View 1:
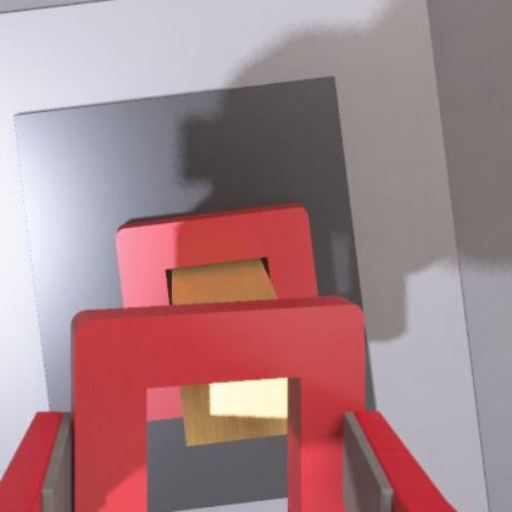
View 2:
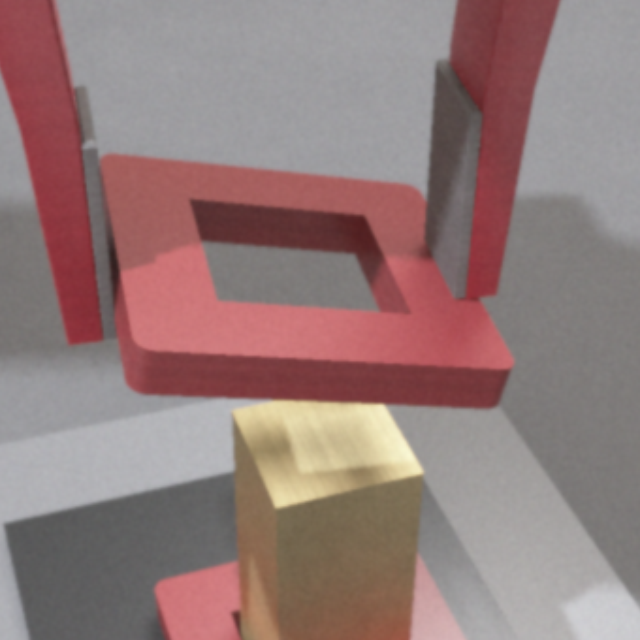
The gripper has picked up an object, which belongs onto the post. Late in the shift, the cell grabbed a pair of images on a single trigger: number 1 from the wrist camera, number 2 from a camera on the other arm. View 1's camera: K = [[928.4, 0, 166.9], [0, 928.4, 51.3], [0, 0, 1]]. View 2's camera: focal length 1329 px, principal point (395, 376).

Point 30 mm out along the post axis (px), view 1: (250, 447)
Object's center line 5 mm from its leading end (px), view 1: (222, 459)
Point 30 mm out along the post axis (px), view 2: (327, 274)
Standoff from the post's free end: 28 mm
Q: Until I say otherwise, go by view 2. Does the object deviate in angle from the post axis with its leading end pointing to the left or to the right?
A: Left
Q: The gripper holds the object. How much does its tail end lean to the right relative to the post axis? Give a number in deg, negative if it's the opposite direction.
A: 11.7
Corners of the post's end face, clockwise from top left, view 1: (172, 332), (286, 318), (300, 432), (186, 446)
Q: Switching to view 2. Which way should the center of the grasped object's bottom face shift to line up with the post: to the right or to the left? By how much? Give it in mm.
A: 5 mm right
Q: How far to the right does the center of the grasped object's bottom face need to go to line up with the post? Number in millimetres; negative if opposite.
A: 5
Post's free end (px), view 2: (325, 440)
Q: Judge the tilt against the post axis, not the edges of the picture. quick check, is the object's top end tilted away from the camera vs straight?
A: yes
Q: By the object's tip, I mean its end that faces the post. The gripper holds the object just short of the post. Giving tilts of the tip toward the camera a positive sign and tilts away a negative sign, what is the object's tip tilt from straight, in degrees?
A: +3.9°
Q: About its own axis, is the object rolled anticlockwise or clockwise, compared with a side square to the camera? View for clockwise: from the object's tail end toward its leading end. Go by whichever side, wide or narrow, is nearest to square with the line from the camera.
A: Anticlockwise
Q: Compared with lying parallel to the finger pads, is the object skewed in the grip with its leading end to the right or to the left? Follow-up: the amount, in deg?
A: 12.3° left
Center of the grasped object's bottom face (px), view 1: (214, 447)
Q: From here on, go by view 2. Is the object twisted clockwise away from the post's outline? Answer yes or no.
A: Yes
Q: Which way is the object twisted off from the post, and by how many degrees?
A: Clockwise, 7.0°
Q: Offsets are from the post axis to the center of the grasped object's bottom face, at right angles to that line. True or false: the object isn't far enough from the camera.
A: True
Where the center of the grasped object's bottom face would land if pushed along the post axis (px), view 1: (207, 386)
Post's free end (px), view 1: (236, 382)
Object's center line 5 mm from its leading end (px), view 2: (294, 264)
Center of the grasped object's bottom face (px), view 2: (287, 296)
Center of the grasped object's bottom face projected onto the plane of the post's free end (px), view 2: (288, 449)
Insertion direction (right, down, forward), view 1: [0.00, 0.00, 1.00]
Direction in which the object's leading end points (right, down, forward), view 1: [-0.21, 0.02, 0.98]
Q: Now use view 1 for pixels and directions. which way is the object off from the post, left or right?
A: left
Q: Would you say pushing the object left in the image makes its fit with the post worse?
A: Yes
